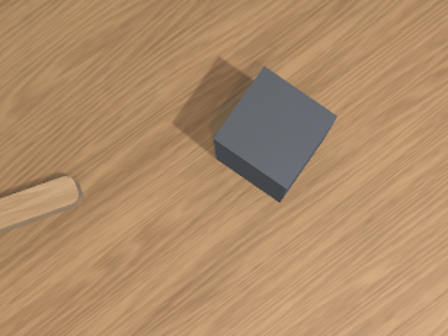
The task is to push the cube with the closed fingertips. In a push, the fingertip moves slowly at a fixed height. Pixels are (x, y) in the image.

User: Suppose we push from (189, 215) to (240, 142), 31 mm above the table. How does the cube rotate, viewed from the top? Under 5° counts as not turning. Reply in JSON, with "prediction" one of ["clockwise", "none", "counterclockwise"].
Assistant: {"prediction": "clockwise"}
